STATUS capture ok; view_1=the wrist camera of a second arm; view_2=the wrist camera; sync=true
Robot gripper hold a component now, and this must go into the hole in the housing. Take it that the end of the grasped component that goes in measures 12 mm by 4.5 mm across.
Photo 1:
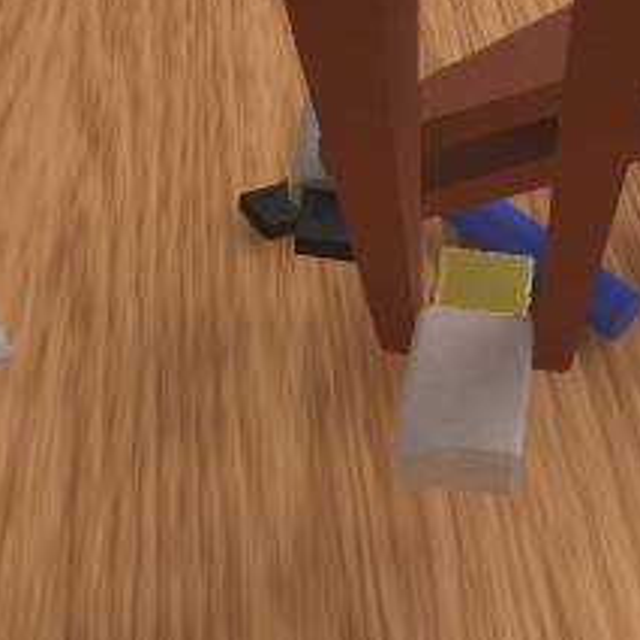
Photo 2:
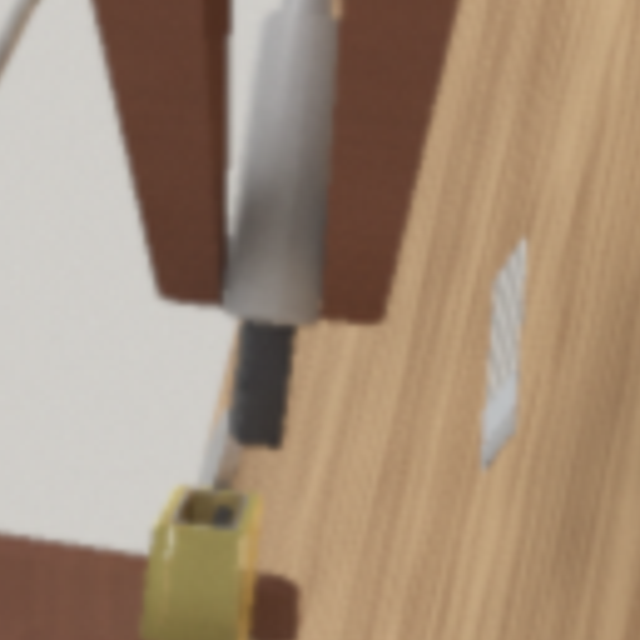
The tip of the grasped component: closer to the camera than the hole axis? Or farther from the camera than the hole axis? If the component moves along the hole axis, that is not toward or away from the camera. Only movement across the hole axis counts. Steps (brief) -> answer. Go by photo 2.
Photo 2: tip at [253, 441], hole at [210, 508]
Photo 1: tip at [331, 251], hole at [486, 266]
Let g be the gap along the axis, d the offset away from photo 2's camera, and s the offset to the right in photo 2
s ≈ 3.3 mm
In photo 2 it looks 7.0 mm out along the axis: 0.97 g + 0.24 d = 7.0
In photo 1 it looks -26.0 mm across the axis (right is positive): -1.0 d + 0.01 s = -26.0
Solving: g = 0.8 mm, d = 26.0 mm
So: Farther
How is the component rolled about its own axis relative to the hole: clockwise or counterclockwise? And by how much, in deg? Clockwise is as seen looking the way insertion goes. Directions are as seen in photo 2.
Counterclockwise, 9 degrees
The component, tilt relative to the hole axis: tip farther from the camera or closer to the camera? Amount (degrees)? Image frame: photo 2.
Closer, 6 degrees
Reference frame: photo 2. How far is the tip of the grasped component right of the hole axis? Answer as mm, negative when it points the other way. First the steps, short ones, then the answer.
Tip at [253, 441], hole at [210, 508]
Gap along the axis ≈ 0.8 mm
Pushed straight in, it lands at [252, 449]
Its miss has a component of 35.5 px right
Scale that way ≈ 10.89 px/mm
Offset = 35.5 / 10.89 = 3.3 mm
So: 3.3
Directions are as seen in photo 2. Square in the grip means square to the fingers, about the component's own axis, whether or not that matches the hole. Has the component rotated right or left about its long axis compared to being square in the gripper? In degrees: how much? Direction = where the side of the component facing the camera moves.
Right, 9 degrees
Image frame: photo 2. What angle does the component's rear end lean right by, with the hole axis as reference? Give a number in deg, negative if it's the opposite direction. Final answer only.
1
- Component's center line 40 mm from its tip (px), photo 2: [302, 38]
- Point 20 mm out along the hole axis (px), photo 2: [235, 274]
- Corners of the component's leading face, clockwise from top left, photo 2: [226, 432], [269, 437], [282, 450], [236, 445]
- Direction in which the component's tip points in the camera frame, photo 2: [-0.12, 0.99, 0.02]
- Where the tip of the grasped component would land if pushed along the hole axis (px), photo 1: [330, 254]
